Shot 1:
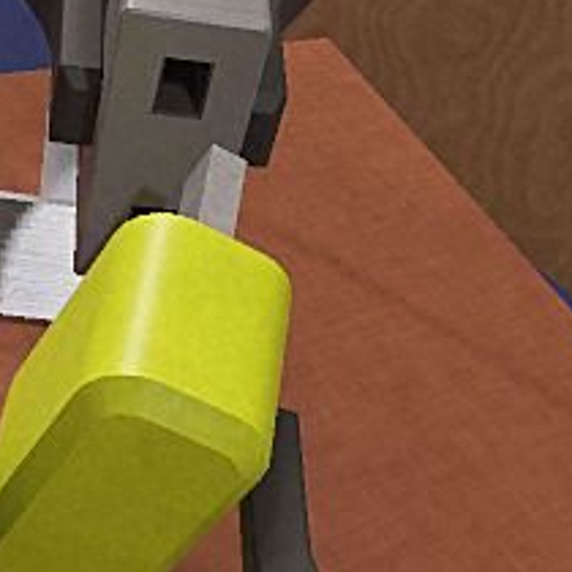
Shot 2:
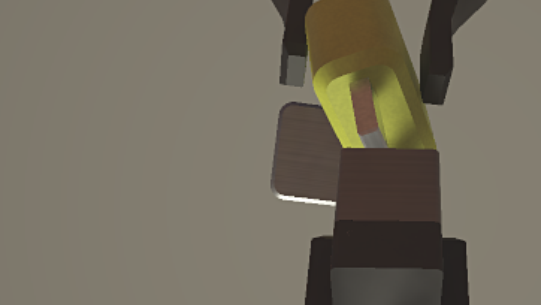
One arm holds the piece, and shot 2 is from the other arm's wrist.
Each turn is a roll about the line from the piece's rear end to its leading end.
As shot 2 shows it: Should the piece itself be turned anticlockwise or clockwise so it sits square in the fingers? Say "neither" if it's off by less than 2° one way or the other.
clockwise

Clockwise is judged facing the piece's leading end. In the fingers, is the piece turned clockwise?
no

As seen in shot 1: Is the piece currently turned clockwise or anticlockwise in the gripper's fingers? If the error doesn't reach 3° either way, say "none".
clockwise

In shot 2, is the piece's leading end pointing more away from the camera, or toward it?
toward
